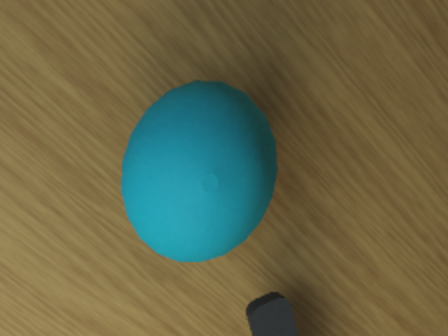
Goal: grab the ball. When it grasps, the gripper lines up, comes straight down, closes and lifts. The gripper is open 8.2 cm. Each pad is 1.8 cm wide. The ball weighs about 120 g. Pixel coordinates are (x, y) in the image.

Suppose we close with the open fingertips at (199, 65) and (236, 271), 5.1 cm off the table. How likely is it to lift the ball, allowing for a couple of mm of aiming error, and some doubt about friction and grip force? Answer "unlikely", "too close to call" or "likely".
too close to call
